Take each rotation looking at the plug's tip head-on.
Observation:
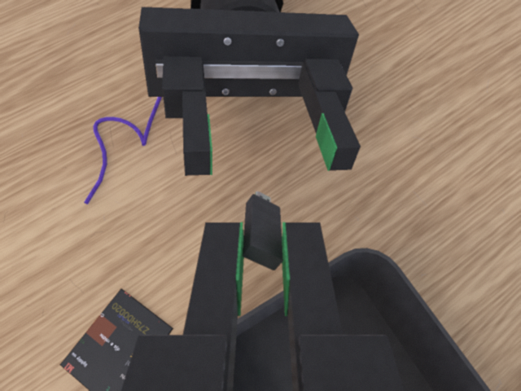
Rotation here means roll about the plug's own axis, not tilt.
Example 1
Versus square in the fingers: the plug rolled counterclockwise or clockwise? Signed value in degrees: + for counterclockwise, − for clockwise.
31
